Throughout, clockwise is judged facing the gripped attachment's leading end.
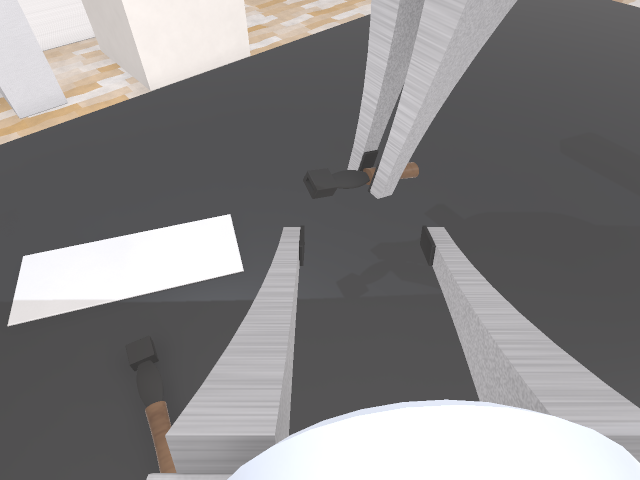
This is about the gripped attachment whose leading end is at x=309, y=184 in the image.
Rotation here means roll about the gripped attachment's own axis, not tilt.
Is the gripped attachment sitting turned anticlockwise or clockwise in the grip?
Clockwise
